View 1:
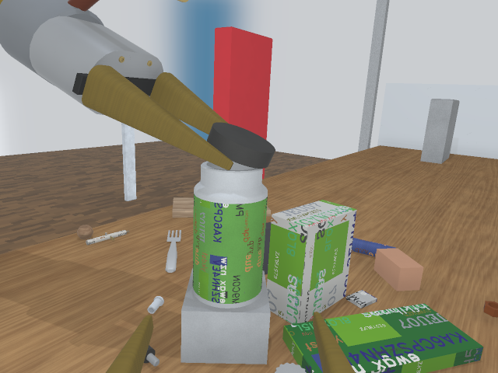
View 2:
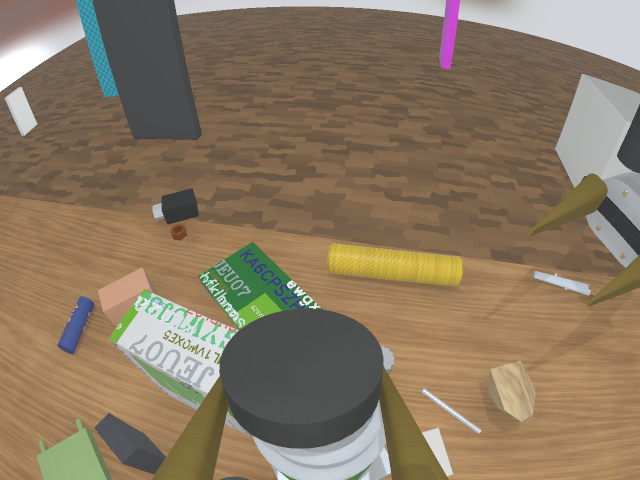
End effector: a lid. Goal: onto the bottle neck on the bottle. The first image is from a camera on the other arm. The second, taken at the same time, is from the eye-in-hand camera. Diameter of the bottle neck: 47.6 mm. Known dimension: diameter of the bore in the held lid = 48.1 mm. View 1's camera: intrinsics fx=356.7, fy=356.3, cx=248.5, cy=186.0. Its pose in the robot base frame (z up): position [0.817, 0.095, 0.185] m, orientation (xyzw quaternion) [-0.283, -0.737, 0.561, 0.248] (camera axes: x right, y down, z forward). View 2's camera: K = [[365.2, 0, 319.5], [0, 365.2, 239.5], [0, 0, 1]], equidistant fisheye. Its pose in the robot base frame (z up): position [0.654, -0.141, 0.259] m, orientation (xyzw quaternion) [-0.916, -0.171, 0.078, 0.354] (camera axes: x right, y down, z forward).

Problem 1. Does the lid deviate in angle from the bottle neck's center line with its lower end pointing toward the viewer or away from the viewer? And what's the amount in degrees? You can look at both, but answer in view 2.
21° toward
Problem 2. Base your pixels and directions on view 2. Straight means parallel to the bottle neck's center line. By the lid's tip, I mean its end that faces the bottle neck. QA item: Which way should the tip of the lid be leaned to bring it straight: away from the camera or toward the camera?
The tip should be leaned 21° away from the camera.
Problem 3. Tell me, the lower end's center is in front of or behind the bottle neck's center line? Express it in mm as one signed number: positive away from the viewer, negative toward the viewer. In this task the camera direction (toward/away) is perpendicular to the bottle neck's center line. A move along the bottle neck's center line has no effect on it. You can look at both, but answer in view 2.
+3.0
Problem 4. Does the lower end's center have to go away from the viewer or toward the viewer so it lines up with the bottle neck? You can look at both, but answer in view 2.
toward
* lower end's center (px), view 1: (238, 152)
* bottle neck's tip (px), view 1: (231, 164)
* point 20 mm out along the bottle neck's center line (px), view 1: (232, 138)
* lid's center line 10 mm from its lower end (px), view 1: (243, 140)
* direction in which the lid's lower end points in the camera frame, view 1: [-0.38, 0.85, 0.36]
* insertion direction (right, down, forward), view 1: [-0.05, 0.97, 0.25]
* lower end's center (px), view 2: (303, 384)
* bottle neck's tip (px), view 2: (319, 399)
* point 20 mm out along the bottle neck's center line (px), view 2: (318, 380)
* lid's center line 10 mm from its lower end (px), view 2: (301, 364)
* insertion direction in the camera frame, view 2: [0.02, 0.67, 0.74]
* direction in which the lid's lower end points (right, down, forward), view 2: [0.03, 0.90, 0.44]
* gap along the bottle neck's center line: 9.4 mm
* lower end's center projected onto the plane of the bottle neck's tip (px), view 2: (304, 393)
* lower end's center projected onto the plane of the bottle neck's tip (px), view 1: (237, 164)
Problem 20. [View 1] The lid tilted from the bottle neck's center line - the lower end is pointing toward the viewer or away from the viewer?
away
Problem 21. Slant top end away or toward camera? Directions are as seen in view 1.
away
